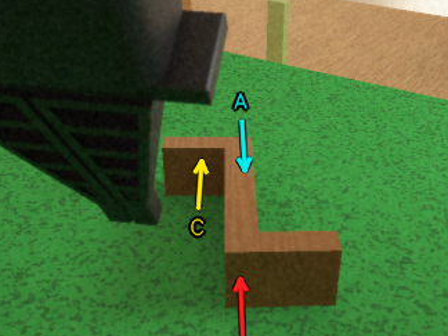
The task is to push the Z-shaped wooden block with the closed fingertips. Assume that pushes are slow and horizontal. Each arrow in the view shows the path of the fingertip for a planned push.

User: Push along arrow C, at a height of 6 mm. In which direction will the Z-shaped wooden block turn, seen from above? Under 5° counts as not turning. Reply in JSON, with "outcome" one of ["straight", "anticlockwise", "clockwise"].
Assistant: {"outcome": "clockwise"}
